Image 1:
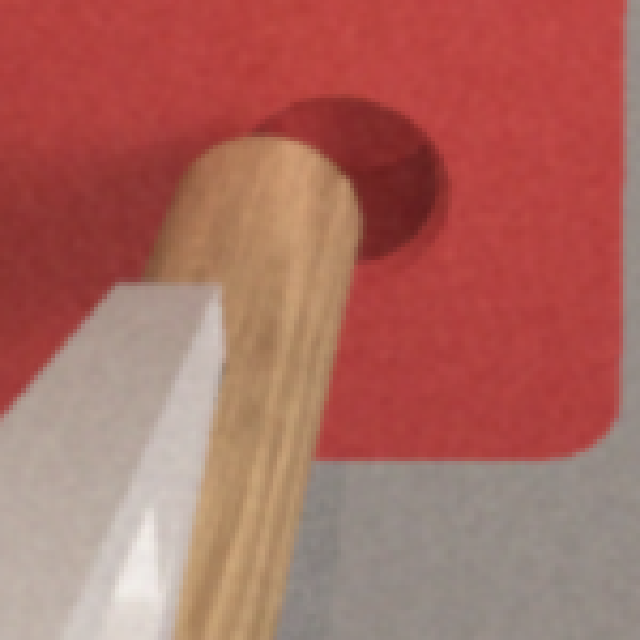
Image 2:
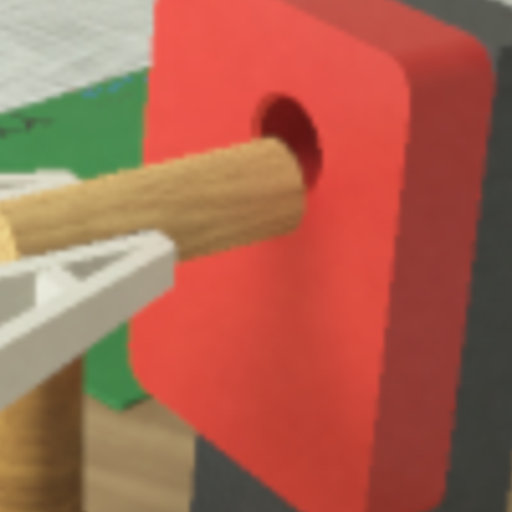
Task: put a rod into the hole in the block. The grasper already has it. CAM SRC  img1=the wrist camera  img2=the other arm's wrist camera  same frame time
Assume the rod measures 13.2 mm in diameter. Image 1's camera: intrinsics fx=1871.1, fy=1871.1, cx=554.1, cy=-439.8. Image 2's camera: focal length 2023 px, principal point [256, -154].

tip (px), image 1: [265, 221]
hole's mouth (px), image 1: [340, 192]
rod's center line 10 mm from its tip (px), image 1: [238, 311]
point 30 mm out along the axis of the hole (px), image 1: [280, 526]
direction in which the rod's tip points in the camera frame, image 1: [0.02, -0.24, 0.97]
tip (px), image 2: [275, 186]
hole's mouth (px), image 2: [285, 147]
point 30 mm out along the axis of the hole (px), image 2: [103, 191]
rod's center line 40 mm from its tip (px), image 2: [17, 251]
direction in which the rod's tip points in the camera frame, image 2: [0.81, -0.11, 0.57]
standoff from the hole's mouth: 1.9 mm
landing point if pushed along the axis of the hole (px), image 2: [286, 183]
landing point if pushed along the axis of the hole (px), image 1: [269, 204]
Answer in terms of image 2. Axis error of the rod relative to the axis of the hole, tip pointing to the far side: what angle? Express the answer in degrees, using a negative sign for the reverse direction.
-3.2
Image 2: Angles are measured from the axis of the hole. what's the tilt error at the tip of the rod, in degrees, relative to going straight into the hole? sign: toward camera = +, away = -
+3.2°
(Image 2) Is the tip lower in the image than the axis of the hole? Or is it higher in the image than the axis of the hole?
lower
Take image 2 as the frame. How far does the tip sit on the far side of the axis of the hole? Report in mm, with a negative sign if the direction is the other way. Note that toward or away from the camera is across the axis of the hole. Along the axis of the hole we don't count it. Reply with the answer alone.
1.7
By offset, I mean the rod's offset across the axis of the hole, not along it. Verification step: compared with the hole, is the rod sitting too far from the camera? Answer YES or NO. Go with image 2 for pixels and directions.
YES
